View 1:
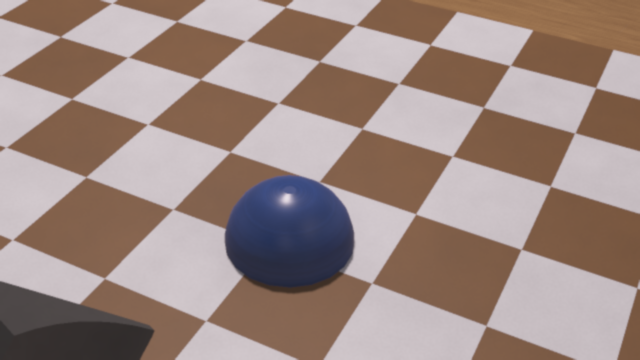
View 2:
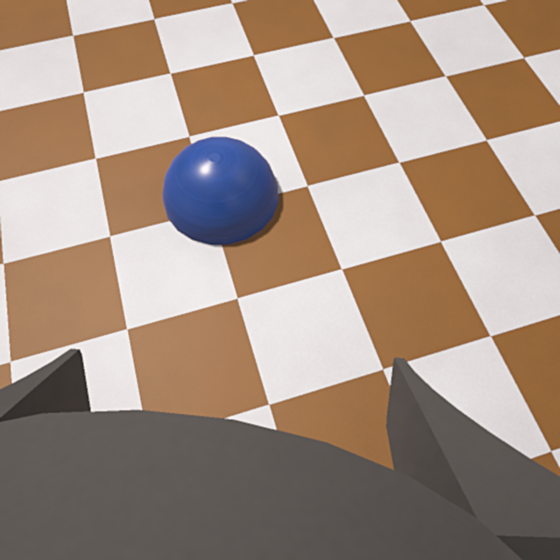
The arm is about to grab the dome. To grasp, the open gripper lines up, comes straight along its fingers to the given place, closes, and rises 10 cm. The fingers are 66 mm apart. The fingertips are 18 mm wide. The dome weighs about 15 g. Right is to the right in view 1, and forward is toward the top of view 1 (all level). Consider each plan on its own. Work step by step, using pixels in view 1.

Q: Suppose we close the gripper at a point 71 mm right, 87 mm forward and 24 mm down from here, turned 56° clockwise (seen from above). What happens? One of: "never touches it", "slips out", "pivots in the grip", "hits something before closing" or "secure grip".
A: Open fingertips: (319, 210) and (354, 95)
Their height above the table: 35 mm
Way in: clear.
Between the pads: nothing. They close 7 mm to the side of it.
Answer: never touches it

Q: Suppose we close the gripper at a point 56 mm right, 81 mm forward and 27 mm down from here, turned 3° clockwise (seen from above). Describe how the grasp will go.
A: Open fingertips: (234, 121) and (362, 214)
Their height above the table: 31 mm
Way in: clear.
Between the pads: nothing. They close 2 mm short of it.
Answer: The fingers miss it, and close on air.
